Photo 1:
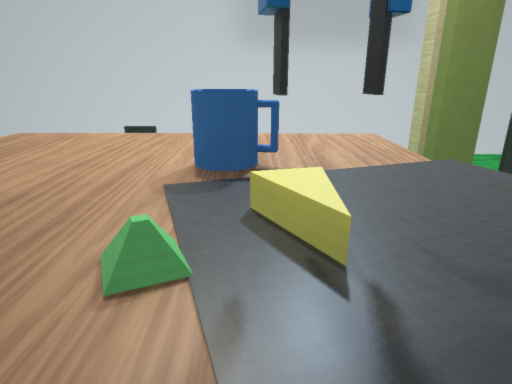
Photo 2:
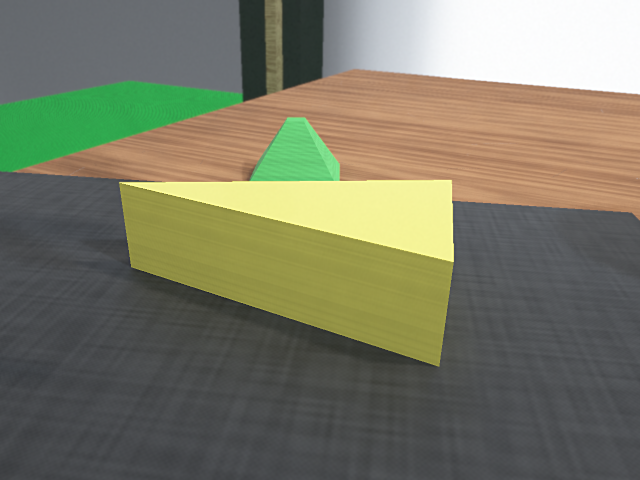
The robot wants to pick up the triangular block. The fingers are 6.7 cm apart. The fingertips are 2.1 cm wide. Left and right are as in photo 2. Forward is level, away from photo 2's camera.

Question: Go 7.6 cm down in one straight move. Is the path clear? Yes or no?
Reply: No
